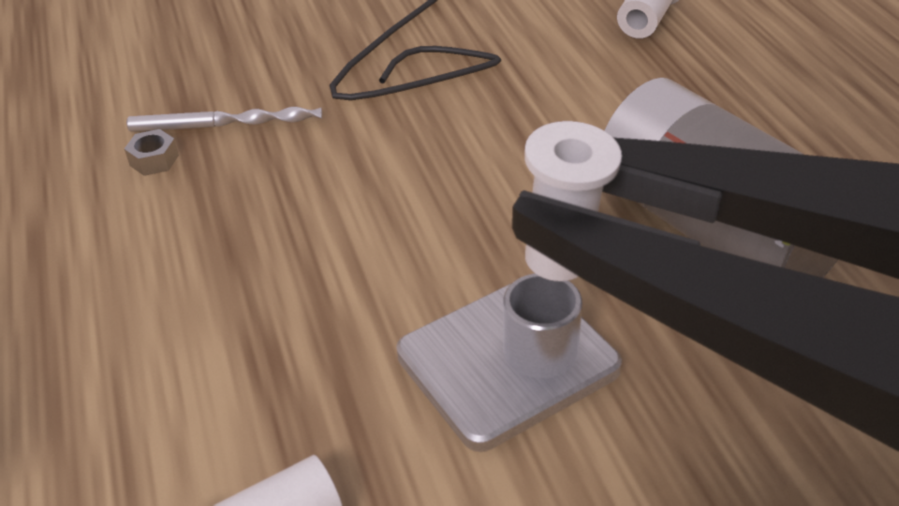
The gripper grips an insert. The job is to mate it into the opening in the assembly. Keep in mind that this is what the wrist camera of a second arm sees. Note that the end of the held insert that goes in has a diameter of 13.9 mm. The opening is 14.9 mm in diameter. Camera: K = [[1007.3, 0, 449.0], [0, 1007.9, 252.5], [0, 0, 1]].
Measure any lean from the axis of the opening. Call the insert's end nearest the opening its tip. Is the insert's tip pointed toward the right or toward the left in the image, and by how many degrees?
Toward the left, 4°
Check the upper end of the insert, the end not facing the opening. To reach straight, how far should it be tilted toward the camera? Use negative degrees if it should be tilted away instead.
-2°
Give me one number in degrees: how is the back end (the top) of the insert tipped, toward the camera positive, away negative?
+2°
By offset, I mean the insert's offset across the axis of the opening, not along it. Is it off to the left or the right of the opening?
right
